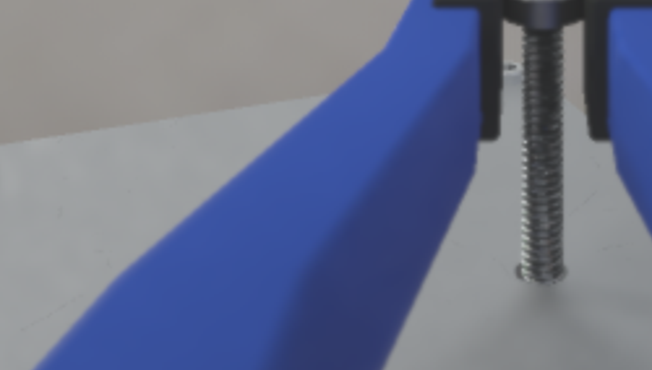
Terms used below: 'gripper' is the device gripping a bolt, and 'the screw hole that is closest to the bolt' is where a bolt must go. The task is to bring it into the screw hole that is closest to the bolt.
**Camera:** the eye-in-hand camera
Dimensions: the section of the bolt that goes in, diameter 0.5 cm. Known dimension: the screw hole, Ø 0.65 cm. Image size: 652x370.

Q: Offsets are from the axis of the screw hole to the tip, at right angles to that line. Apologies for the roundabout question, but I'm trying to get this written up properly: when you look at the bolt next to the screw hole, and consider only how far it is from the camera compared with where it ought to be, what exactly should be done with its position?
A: Move it farther from the camera
